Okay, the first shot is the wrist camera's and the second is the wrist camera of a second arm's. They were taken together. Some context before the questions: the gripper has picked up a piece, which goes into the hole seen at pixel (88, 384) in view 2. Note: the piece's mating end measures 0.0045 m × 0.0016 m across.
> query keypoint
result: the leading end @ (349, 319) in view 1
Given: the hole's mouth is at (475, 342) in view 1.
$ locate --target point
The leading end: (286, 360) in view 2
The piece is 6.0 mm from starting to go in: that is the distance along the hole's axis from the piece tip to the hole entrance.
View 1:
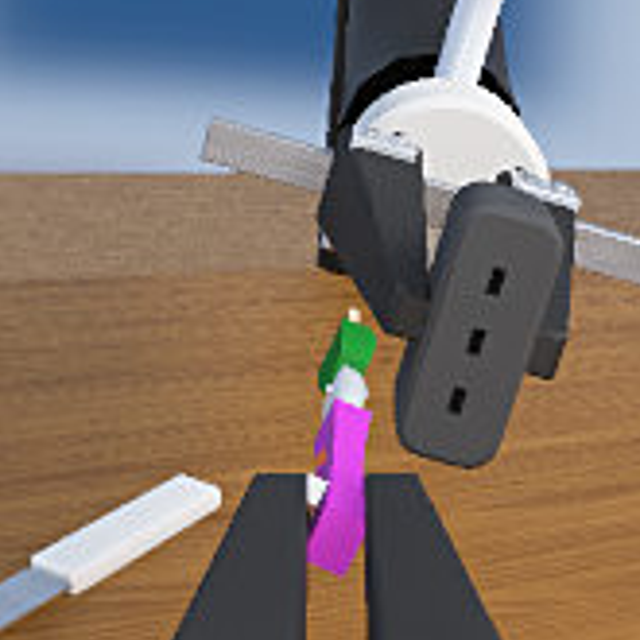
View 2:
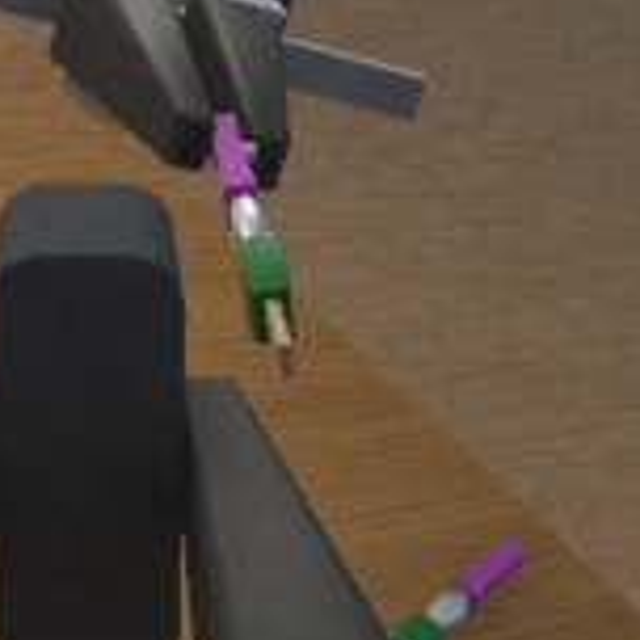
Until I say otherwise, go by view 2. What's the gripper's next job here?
Roll the piece 8 degrees counterclockwise, as seen from its tail end. Shift the piece 24 mm left and 4 mm toward the camera. Then slide it straight in.
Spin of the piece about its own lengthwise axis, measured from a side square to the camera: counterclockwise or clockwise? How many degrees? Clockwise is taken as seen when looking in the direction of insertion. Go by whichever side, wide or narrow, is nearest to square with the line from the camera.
Can't tell exactly from this view: probably between 4 degrees counterclockwise and 33 degrees counterclockwise. I'd look again from closer, or from another side.
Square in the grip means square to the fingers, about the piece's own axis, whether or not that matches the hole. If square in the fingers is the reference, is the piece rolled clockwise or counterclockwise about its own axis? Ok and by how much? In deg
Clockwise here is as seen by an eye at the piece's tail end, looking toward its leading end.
Hard to tell from this view: somewhere between 34 degrees clockwise and 5 degrees clockwise. A closer look or another angle would help.
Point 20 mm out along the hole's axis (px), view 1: (485, 383)
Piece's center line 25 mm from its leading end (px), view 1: (345, 371)
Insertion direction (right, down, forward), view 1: [0.03, -0.19, 0.98]
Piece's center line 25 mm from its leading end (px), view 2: (260, 269)
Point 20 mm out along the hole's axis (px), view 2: (87, 304)
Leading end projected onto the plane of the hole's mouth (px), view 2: (293, 387)
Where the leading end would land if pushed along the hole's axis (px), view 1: (349, 308)
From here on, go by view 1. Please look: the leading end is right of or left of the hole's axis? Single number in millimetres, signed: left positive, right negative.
23
